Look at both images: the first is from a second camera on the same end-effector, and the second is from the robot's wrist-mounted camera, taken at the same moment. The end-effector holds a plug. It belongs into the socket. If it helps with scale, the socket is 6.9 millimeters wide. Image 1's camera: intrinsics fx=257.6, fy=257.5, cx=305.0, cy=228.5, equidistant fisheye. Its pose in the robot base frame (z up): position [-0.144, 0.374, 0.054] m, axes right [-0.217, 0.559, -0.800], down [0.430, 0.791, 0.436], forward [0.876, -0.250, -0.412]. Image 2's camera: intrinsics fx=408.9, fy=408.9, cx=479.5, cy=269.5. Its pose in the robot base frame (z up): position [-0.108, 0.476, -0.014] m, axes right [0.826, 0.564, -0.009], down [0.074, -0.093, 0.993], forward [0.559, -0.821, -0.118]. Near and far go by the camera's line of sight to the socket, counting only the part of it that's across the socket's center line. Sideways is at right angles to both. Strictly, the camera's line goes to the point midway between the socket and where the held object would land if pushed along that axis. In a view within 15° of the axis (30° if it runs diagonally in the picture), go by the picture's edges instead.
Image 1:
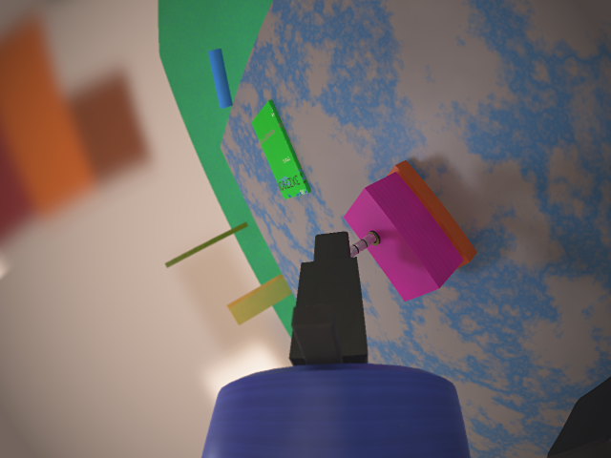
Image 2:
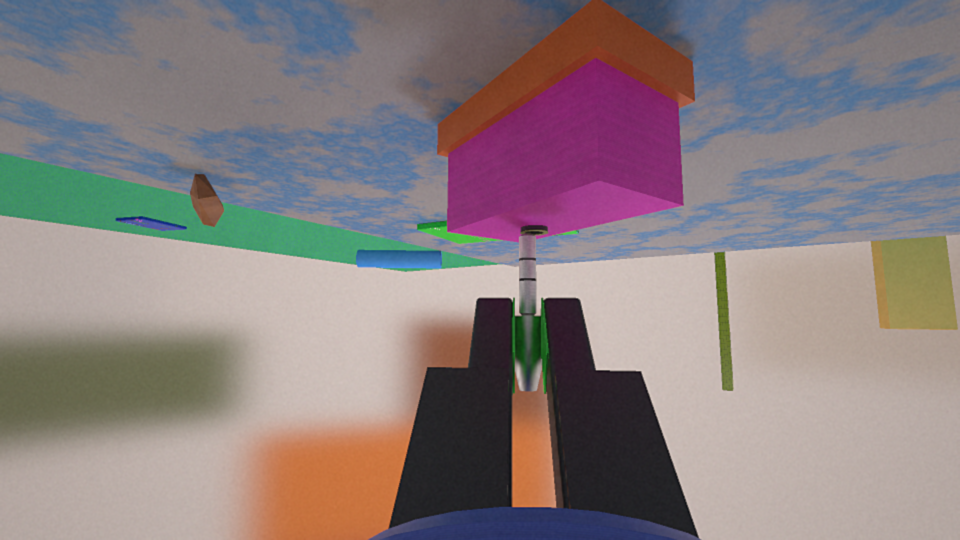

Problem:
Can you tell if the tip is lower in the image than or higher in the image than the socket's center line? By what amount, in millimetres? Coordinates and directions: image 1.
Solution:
0.7 mm higher

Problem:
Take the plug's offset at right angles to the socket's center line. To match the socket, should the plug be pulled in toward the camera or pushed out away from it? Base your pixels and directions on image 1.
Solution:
Pushed out

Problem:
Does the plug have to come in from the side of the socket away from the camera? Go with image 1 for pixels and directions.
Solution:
No
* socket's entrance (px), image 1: (372, 238)
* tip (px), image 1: (373, 237)
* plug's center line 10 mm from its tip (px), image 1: (362, 244)
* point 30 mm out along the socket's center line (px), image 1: (339, 261)
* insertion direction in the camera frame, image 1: [0.80, -0.44, 0.41]
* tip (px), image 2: (527, 234)
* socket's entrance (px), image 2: (534, 232)
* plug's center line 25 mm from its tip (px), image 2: (527, 301)
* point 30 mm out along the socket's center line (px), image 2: (534, 313)
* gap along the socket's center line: 1.0 mm
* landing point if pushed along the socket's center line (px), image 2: (527, 232)
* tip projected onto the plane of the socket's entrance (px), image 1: (374, 236)

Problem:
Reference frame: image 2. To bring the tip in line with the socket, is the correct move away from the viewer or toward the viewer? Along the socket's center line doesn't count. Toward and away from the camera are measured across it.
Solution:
away

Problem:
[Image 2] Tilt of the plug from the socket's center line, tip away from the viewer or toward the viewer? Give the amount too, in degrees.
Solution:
0 deg
